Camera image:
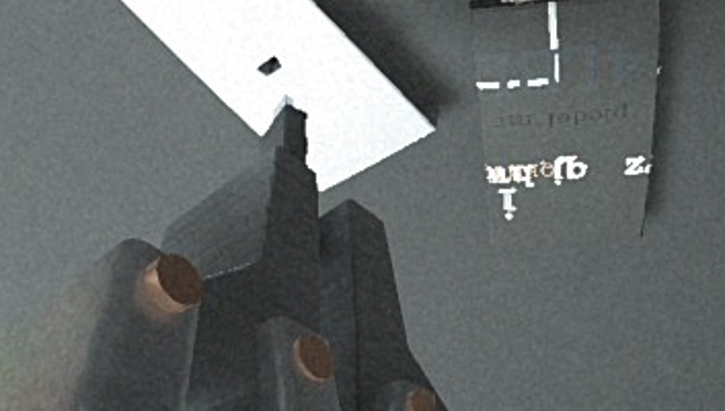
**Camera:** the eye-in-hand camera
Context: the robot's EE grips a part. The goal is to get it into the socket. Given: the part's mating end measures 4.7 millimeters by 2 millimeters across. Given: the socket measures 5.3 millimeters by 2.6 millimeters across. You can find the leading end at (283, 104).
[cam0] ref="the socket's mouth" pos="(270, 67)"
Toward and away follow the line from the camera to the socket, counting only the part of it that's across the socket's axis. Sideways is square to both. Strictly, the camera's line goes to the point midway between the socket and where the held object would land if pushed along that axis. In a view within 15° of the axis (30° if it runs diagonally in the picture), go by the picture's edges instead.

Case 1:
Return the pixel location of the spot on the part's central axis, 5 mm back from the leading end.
(283, 122)
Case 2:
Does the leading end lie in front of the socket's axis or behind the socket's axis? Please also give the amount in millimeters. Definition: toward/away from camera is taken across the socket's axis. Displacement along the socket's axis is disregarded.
3.8 mm in front
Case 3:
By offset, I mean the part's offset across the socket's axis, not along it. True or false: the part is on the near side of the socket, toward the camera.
True
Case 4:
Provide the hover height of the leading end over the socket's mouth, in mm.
11.7
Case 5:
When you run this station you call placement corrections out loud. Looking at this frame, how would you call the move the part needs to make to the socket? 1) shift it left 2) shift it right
1
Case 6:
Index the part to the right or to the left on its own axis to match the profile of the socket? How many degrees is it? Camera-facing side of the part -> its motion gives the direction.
15° right
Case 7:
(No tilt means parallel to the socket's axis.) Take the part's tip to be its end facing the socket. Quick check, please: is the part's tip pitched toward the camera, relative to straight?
No
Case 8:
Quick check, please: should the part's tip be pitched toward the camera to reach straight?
Yes
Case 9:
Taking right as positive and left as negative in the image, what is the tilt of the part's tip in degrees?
-14°
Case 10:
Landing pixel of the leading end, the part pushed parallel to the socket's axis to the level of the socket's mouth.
(302, 65)
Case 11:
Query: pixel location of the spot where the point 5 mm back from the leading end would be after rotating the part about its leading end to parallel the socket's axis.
(274, 122)
